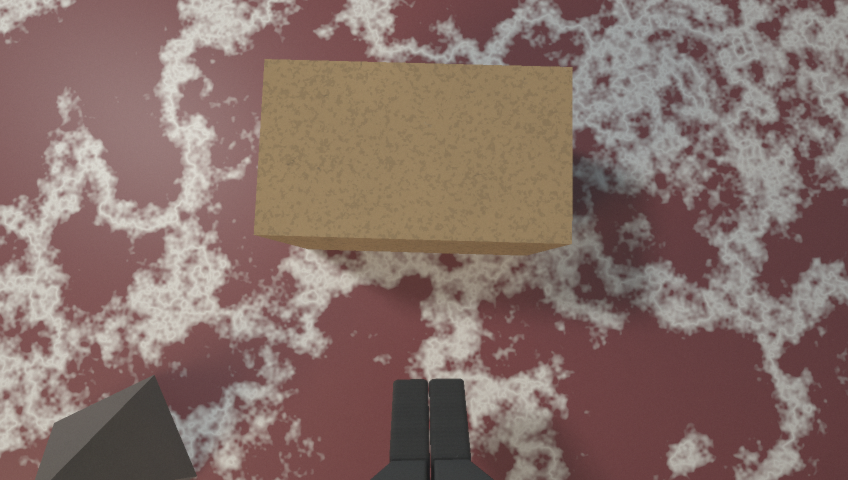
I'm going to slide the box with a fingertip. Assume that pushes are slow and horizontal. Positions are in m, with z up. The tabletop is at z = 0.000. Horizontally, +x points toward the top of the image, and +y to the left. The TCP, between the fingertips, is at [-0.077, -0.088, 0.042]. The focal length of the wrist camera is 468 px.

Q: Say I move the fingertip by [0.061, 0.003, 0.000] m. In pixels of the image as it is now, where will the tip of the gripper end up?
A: [418, 202]

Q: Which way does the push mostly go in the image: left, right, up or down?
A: up

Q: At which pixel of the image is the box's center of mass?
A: [417, 173]

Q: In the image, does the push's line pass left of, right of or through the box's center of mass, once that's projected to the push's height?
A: Through it

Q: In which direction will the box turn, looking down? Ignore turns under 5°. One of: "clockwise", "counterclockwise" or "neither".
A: neither

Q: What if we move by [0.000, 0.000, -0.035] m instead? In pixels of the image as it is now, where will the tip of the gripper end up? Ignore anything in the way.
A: [428, 380]
